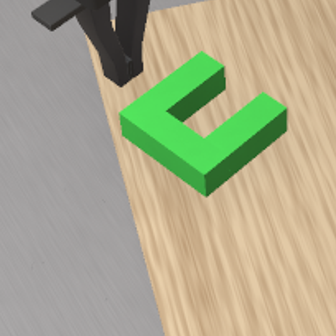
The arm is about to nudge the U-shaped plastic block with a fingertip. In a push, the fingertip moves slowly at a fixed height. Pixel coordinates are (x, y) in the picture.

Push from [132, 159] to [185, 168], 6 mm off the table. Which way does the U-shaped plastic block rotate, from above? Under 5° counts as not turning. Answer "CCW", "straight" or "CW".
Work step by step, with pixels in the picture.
In the picture, it goes mostly right.
The center of mass is at [198, 126]. Projected to the push's height, it's at [198, 132].
The push's line passes below the center of mass.
Pushing right, below the center of mass, turns it counterclockwise.
Answer: CCW
